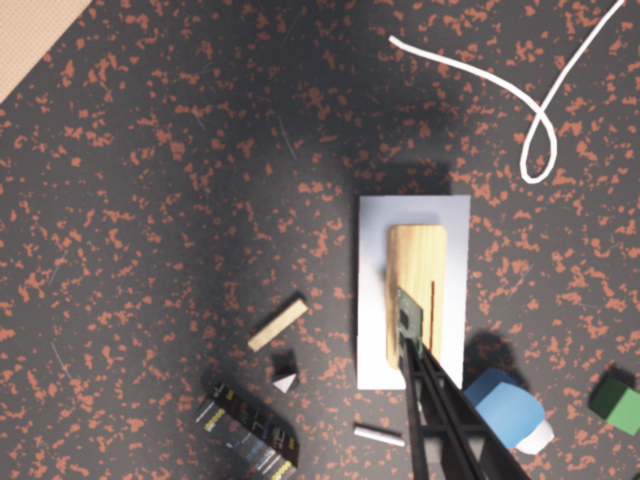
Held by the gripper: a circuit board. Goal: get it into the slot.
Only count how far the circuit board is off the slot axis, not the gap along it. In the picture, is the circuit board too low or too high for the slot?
It's too low in the picture.
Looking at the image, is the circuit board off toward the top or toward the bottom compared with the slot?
It's off toward the bottom of the image.
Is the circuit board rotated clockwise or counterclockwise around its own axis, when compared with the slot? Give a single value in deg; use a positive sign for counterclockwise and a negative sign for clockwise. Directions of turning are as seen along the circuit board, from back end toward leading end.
0
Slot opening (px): [431, 320]
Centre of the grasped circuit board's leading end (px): [398, 325]
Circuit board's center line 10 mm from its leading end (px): [402, 332]
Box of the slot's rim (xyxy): [428, 280, 435, 359]
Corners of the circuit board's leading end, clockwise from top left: [397, 286], [400, 286], [398, 363], [395, 363]
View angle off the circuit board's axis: 26 degrees
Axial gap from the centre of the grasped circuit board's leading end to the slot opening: 4.2 mm
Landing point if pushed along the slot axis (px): [396, 323]
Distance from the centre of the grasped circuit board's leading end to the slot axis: 22.2 mm
